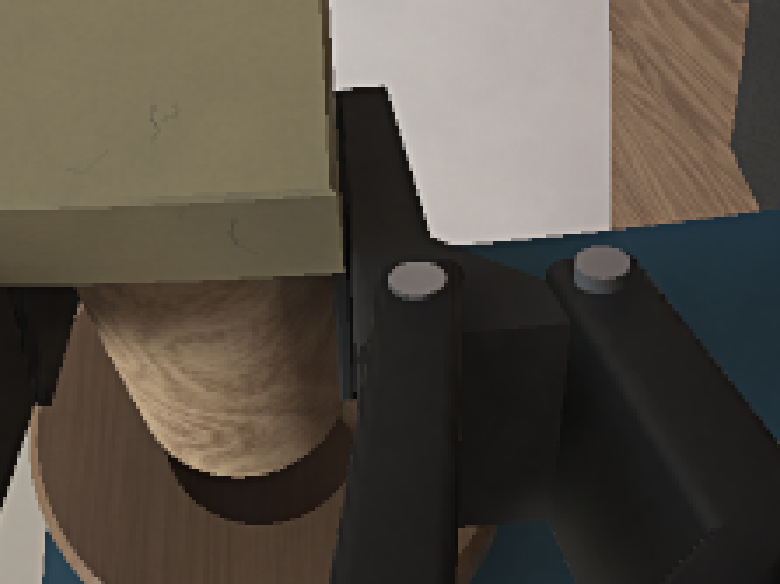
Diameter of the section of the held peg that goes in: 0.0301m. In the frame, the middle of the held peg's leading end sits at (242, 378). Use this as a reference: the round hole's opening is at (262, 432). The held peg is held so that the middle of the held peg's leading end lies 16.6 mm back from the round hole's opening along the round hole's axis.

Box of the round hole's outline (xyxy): [166, 345, 360, 524]
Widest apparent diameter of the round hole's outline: 196 px
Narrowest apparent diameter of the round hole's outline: 177 px
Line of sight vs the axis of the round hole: 21 degrees
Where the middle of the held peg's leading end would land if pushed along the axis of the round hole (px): (254, 418)
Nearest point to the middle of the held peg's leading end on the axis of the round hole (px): (250, 393)
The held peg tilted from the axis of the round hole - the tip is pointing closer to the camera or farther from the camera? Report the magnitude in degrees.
0 degrees
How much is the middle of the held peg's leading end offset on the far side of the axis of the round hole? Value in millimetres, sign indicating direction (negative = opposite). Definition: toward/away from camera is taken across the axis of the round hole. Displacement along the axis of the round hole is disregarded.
2.7
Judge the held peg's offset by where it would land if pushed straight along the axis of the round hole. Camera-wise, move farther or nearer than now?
Nearer
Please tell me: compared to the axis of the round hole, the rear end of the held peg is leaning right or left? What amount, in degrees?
0 degrees
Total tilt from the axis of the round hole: 0 degrees
